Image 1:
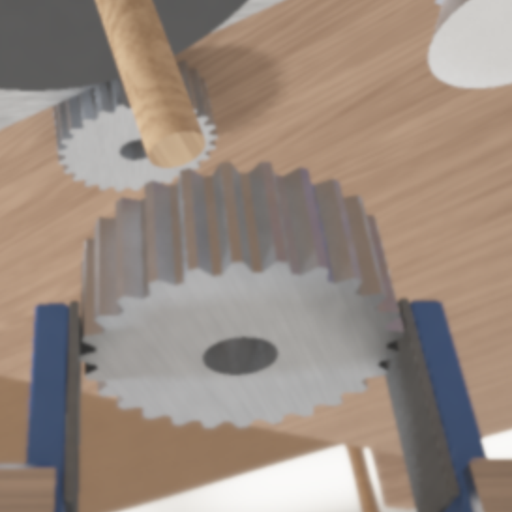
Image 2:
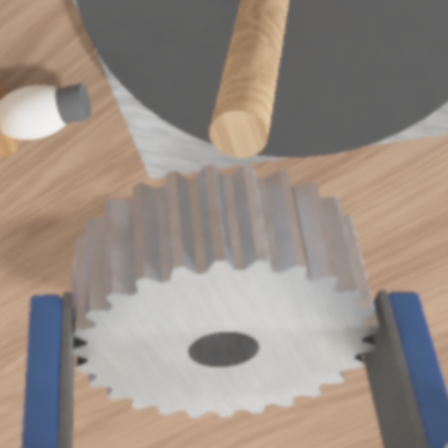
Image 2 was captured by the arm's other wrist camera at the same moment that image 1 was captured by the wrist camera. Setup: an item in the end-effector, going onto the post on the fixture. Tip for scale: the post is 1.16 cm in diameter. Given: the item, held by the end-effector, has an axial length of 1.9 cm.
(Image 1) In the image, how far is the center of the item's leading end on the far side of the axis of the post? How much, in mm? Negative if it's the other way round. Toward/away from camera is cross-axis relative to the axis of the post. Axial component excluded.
-6.2

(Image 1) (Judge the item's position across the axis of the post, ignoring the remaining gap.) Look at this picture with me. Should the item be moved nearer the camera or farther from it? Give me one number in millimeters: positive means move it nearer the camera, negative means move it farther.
-6.2 mm

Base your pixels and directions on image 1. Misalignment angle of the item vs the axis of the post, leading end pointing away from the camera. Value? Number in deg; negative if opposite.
+11

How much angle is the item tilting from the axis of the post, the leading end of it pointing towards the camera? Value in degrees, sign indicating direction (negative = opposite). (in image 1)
-11

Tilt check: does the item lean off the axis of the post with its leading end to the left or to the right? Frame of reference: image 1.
right

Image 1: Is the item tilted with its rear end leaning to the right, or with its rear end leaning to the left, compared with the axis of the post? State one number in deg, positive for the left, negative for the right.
+11

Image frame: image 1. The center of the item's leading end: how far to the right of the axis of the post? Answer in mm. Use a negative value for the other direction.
+2.1
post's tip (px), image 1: (177,150)
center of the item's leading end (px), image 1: (229,261)
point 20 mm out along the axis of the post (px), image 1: (207,235)
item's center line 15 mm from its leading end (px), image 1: (238,336)
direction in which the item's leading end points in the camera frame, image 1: [-0.02, -0.77, 0.63]
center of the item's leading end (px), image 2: (213,259)
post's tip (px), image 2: (238,134)
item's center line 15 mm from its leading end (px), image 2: (221,330)
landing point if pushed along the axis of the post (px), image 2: (233,159)
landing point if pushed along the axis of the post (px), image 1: (181,129)

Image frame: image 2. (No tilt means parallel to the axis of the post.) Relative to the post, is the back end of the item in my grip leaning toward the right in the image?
Yes

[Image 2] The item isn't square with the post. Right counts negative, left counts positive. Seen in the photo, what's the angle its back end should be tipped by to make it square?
14°

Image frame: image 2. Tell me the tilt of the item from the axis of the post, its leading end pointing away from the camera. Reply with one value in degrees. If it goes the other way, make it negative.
-7
